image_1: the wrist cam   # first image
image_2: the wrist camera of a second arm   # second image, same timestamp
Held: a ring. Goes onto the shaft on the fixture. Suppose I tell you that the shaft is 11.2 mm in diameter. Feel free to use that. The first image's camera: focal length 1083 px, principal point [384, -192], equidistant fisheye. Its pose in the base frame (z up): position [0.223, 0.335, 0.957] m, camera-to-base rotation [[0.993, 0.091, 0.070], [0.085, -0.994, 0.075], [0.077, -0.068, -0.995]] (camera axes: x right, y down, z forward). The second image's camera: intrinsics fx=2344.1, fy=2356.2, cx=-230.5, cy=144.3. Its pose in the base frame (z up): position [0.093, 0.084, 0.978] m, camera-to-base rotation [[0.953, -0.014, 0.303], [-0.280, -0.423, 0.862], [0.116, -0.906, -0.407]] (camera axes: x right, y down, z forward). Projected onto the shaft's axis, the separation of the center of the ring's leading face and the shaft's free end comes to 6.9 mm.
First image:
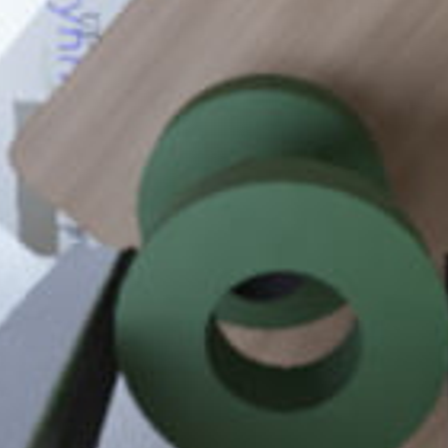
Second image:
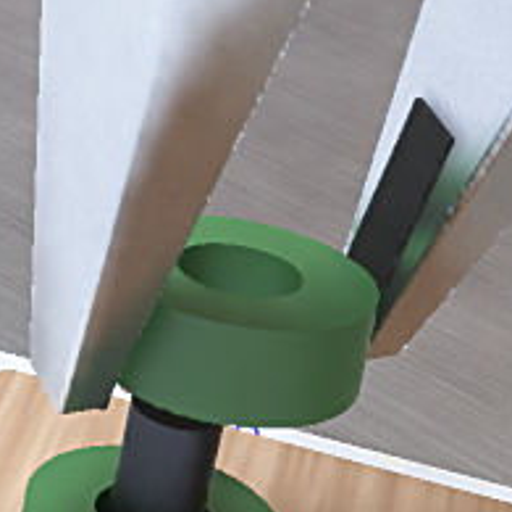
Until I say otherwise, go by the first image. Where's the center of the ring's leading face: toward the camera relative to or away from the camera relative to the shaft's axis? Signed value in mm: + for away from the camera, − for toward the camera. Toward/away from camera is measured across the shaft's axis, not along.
+2.5
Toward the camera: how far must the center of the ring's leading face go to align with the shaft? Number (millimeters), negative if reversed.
+2.5
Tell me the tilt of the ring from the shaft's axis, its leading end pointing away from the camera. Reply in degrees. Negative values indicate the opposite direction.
+3
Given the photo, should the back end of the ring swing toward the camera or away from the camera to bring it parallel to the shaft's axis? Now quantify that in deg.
Away, 3°
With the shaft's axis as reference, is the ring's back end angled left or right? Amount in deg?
0°
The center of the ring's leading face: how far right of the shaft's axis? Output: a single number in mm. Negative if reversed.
+2.9
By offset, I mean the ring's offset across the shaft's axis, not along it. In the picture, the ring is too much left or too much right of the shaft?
Too much right
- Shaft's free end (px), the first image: [260, 256]
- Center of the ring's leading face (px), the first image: [285, 302]
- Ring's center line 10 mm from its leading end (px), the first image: [284, 335]
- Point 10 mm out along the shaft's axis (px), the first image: [257, 289]
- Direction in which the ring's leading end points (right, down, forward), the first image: [-0.08, 0.12, 0.99]
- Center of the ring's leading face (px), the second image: [221, 364]
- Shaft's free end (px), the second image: [178, 405]
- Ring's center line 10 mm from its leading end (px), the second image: [236, 285]
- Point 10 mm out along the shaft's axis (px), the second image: [194, 331]
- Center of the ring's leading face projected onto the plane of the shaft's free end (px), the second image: [210, 415]
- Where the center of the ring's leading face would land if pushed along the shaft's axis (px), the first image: [285, 278]
